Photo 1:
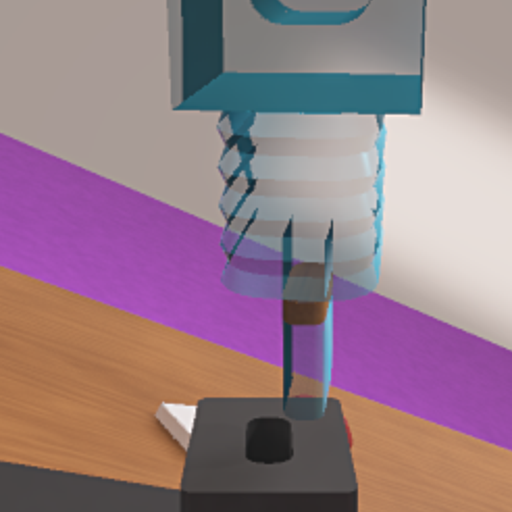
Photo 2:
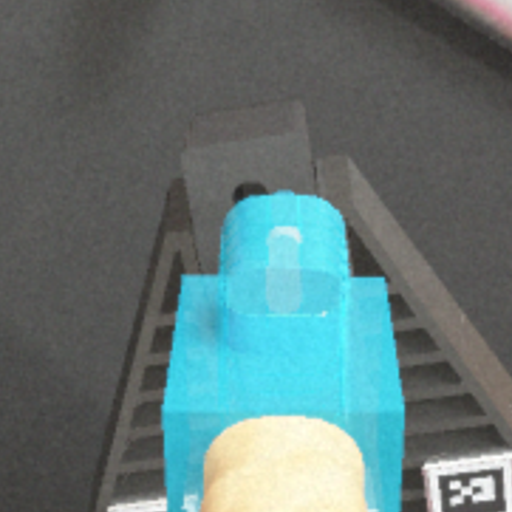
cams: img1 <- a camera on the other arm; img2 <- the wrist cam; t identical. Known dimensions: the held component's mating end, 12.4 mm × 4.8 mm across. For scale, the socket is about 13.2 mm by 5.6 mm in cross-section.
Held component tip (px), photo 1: [307, 395]
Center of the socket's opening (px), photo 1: [268, 439]
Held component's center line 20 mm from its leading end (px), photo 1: [308, 237]
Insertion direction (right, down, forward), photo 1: [0.00, 0.99, 0.16]
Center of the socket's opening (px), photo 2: [254, 222]
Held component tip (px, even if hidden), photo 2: [283, 226]
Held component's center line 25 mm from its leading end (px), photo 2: [283, 314]
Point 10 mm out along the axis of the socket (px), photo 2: [252, 245]
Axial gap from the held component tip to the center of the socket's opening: 0.5 cm
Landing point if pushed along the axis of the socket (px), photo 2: [284, 214]
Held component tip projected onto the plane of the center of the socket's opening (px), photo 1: [307, 437]
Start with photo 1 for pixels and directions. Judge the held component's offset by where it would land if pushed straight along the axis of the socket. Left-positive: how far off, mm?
-5 mm
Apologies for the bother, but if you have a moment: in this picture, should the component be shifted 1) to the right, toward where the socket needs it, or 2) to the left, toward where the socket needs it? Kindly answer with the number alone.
2
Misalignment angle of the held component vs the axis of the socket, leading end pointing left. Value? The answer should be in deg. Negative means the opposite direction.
0
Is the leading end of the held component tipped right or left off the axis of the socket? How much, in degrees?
0 degrees
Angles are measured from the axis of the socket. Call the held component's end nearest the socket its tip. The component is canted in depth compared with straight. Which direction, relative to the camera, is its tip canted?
Away from the camera
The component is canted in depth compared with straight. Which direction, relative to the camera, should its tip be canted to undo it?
Toward the camera
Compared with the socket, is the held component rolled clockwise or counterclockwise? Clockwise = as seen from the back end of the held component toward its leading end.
Clockwise
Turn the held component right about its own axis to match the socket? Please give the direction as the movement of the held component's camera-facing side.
Yes
